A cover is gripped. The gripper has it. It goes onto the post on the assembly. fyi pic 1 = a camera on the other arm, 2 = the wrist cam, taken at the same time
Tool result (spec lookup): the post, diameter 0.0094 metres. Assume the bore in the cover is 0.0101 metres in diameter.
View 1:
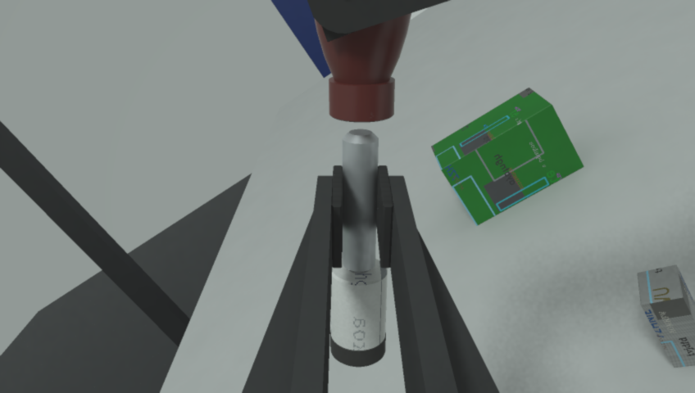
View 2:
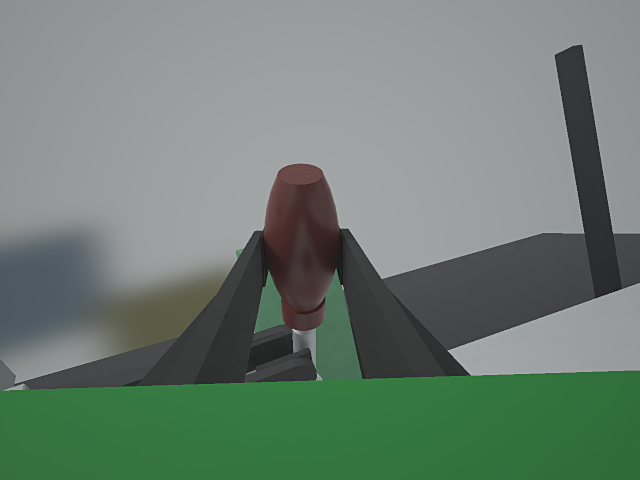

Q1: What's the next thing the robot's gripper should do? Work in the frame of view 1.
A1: It's lined up and straight, so guide it straight on.
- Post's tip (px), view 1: (360, 132)
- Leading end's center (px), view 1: (361, 114)
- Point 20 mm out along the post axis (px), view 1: (361, 52)
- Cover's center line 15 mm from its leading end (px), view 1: (362, 53)
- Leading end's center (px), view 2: (303, 314)
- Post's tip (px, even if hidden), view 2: (304, 322)
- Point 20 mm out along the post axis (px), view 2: (303, 284)
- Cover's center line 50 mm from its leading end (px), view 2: (300, 201)
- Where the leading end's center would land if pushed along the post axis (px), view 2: (303, 323)
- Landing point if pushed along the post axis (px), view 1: (361, 132)
